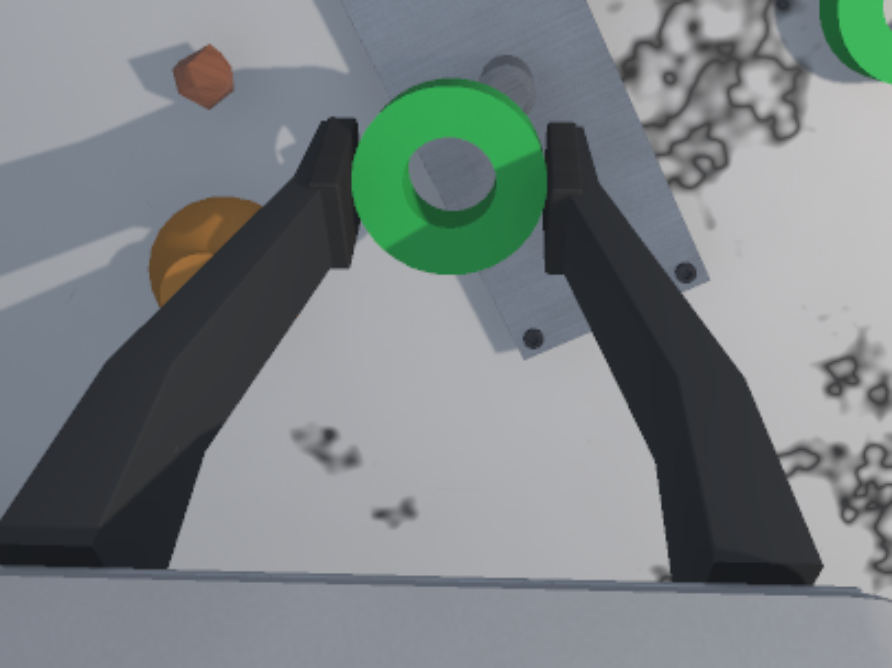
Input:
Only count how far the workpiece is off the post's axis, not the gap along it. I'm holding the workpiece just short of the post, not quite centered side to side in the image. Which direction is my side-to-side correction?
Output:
Rightward.
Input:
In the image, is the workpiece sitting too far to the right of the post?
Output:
No
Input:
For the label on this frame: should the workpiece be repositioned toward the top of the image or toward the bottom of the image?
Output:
Top
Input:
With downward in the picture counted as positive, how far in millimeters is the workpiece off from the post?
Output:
+17.4 mm
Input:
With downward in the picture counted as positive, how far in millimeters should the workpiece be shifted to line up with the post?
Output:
-17.4 mm
